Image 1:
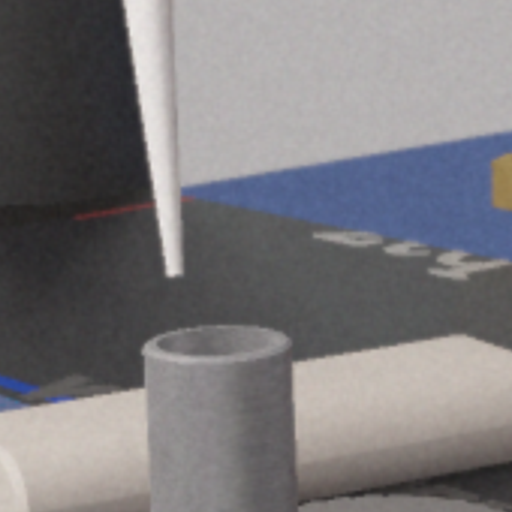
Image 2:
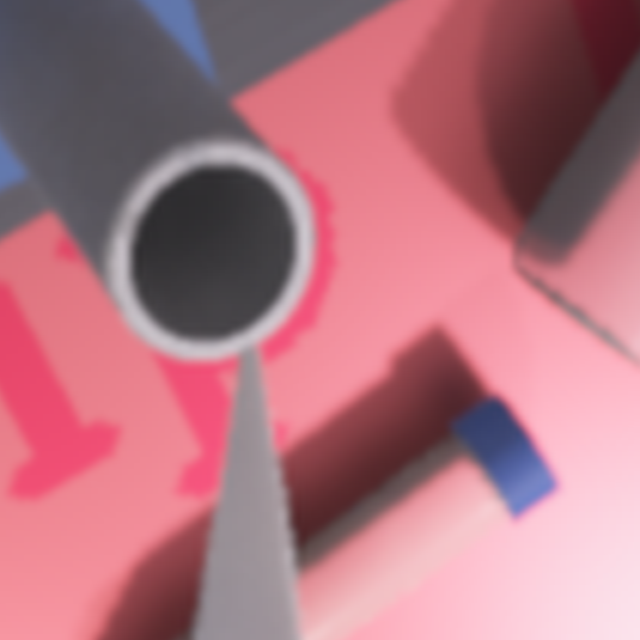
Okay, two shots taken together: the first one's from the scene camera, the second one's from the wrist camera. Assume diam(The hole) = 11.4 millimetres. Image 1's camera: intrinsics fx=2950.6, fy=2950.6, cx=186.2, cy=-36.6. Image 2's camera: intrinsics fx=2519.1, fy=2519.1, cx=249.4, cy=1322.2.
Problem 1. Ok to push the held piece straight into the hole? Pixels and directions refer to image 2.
Not yet. Swing the held piece's back end 17 degrees right, pivoting on its tip. Move the held piece 3.7 mm up in the image. Then slide it straight in.
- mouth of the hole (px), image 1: [217, 341]
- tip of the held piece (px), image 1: [175, 275]
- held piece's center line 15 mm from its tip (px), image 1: [160, 115]
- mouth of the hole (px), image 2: [213, 254]
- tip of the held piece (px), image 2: [249, 354]
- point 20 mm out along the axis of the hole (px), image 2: [314, 385]
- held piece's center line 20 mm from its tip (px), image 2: [249, 502]
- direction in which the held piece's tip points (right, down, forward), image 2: [0.00, -0.69, 0.72]
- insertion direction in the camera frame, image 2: [-0.30, -0.67, 0.68]
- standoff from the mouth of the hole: 6.6 mm
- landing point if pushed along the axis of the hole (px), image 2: [218, 313]
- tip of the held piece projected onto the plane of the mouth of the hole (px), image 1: [179, 345]
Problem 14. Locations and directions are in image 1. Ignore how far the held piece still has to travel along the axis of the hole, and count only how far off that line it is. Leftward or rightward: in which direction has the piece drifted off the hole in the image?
Leftward
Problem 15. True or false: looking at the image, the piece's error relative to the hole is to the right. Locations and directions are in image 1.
False
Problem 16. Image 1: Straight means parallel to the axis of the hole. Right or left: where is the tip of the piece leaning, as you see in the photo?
right
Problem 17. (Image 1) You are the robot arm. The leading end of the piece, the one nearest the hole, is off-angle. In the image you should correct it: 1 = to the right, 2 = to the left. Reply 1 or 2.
2
